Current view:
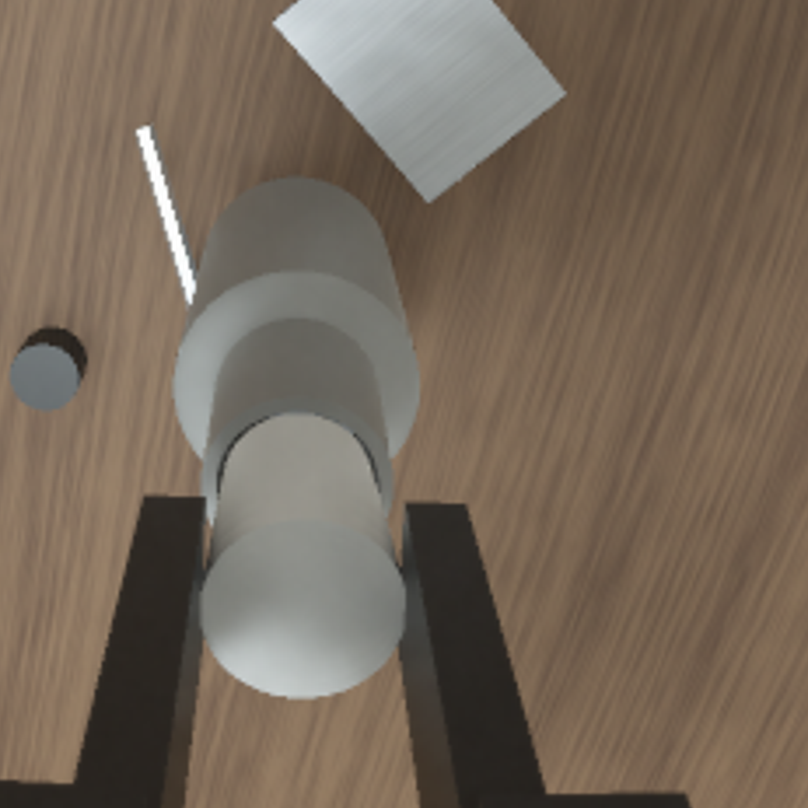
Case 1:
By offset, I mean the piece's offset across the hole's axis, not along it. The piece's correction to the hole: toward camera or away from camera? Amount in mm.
Away from camera, 2.6 mm.
